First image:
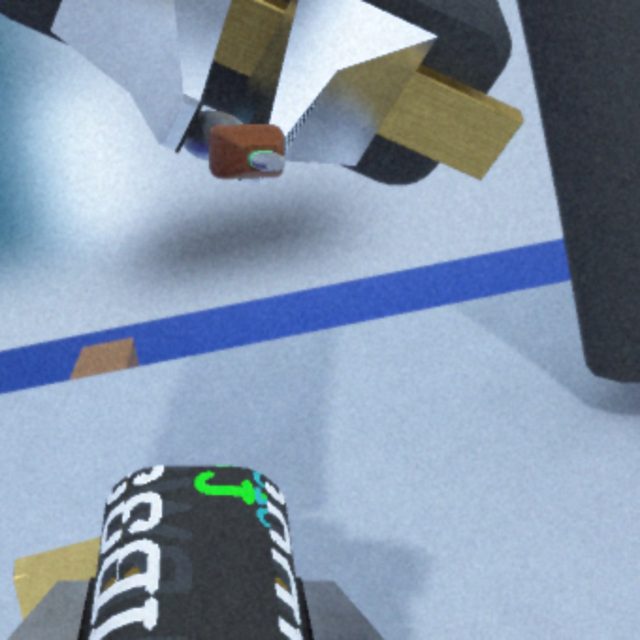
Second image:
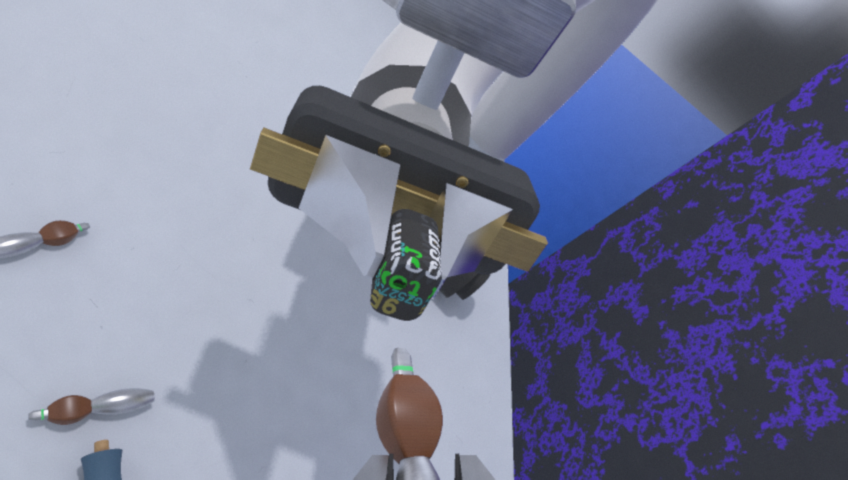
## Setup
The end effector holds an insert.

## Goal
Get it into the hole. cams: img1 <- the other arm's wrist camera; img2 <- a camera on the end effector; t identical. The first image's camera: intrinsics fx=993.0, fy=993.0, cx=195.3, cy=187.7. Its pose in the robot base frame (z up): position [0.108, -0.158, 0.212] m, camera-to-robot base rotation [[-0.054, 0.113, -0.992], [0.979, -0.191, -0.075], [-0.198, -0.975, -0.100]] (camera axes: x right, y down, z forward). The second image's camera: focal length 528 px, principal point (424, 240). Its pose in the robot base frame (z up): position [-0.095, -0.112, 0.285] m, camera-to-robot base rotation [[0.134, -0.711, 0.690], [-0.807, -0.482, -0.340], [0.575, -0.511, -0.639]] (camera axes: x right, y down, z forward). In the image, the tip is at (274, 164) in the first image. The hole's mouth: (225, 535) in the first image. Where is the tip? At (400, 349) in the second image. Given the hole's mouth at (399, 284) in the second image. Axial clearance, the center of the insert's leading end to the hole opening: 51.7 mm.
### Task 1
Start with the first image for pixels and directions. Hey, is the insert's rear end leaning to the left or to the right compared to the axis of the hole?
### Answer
left

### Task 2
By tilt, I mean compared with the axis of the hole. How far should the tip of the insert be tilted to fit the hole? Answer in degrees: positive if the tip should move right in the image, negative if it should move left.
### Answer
-14.5°

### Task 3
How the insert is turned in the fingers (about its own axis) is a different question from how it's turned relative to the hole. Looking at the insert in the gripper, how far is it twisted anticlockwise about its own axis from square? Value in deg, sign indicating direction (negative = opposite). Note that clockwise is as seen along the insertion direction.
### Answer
-24.2

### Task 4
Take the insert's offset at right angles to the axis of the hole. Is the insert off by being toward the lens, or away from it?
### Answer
Toward the lens, 21 mm.

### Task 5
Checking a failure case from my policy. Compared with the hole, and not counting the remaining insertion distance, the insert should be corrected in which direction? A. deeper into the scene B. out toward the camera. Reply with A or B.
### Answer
A

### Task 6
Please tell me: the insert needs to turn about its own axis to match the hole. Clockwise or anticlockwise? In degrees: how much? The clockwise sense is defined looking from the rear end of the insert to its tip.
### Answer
1.5° clockwise

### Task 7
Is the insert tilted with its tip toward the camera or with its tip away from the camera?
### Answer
It's tilted 10.0° with its tip toward the camera.
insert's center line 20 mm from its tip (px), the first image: (237, 147)
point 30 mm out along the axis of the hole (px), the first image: (219, 377)
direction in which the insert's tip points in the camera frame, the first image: [0.23, 0.16, -0.96]
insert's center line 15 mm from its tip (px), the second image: (409, 418)
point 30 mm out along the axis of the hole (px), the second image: (397, 353)
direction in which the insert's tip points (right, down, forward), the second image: [-0.15, -0.75, 0.64]
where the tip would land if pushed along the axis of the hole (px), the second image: (402, 221)
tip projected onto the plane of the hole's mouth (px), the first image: (314, 350)
